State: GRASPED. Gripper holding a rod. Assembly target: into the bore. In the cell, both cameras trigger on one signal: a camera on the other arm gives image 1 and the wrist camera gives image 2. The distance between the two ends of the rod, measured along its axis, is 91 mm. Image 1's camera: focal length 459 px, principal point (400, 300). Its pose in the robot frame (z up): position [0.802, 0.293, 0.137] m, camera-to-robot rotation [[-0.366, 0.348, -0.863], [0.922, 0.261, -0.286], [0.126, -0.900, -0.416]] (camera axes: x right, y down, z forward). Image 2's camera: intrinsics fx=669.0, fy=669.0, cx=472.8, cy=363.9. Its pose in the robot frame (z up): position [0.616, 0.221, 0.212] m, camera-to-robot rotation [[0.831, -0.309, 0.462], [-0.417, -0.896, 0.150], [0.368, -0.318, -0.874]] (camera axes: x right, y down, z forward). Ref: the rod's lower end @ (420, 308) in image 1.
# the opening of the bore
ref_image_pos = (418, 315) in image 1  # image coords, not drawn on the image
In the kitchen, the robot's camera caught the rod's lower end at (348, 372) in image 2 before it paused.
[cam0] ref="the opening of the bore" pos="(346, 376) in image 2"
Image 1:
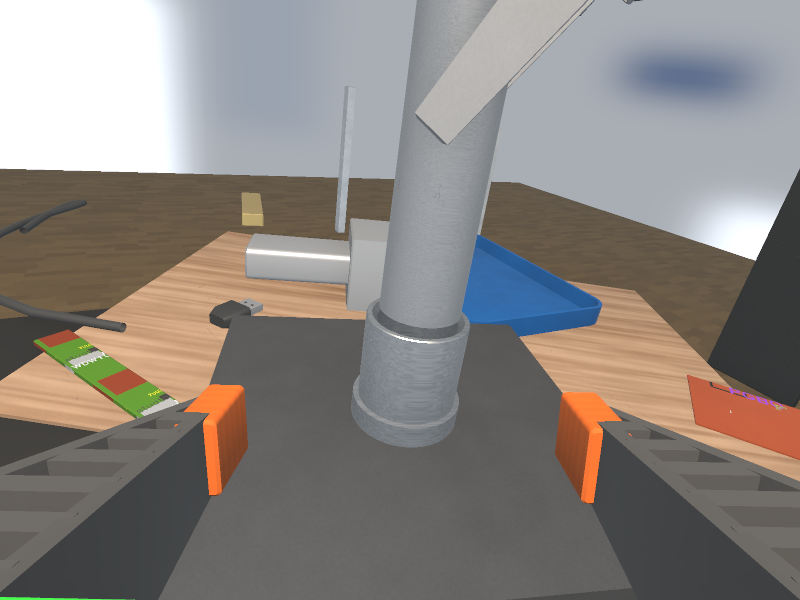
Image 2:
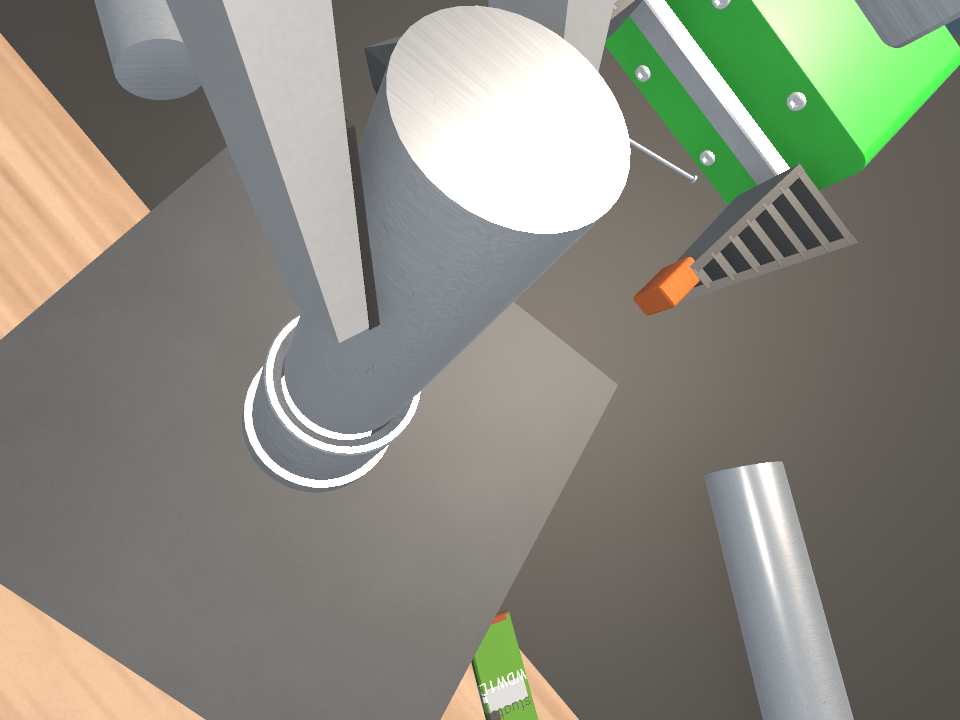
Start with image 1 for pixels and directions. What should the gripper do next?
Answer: It's lined up and straight, so push it straight in.
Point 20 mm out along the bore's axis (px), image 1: (427, 262)
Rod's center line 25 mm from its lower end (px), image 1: (431, 240)
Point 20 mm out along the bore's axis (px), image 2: (366, 347)
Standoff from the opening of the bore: 2.7 mm
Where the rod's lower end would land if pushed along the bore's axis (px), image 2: (346, 376)
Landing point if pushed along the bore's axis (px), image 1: (418, 315)
